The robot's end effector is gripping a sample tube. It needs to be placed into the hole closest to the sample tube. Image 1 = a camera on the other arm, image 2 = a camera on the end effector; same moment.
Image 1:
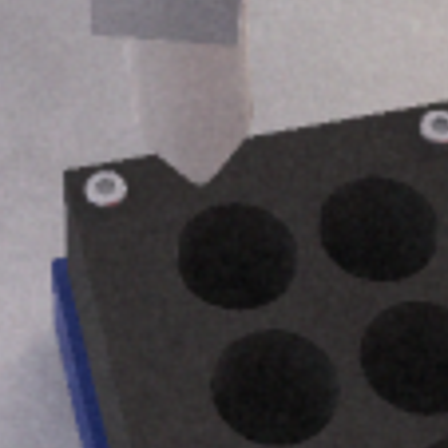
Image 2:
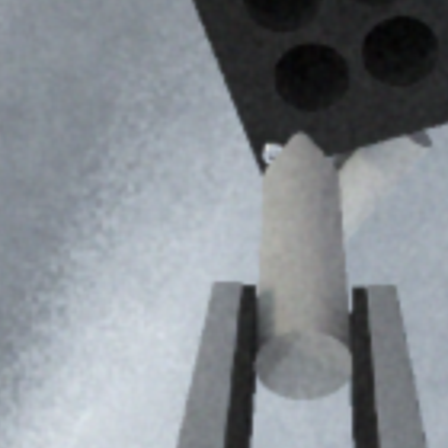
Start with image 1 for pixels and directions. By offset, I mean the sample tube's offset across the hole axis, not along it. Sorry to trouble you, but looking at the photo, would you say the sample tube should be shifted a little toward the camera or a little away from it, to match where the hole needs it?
toward
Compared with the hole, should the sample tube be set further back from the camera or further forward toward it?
Further forward
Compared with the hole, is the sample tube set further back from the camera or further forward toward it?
Further back
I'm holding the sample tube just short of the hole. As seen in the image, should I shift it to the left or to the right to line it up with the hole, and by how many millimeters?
To the right, 6.5 mm
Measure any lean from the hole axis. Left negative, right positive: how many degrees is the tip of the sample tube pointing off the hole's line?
6°
